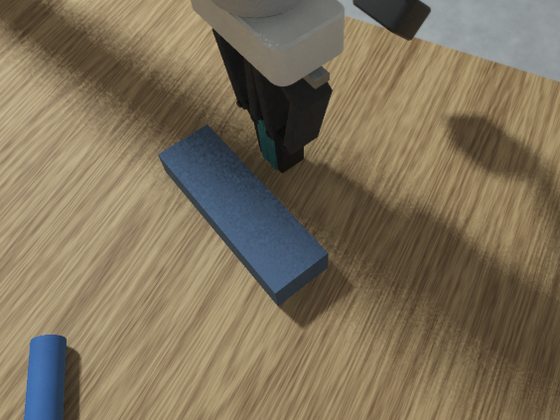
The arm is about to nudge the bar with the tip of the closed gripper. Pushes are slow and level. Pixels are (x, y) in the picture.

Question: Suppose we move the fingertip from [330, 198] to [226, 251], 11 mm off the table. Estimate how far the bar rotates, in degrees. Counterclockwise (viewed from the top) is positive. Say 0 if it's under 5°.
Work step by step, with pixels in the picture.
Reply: In the picture, it goes mostly left.
The center of mass is at [240, 209].
The push's line passes below the center of mass.
Pushing left, below the center of mass, turns it clockwise.
Answer: -43
